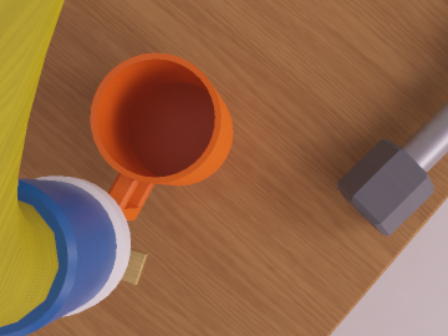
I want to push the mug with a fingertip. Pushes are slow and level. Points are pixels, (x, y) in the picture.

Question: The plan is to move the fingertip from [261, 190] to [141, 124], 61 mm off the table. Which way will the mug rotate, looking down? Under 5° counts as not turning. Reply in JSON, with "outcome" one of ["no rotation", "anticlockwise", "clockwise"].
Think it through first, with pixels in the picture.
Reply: In the picture, it goes mostly left.
The center of mass is at [165, 135]. Projected to the push's height, it's at [160, 132].
The push's line passes through the center of mass.
Pushing left, through the center of mass, slides it with almost no turn.
Answer: {"outcome": "no rotation"}
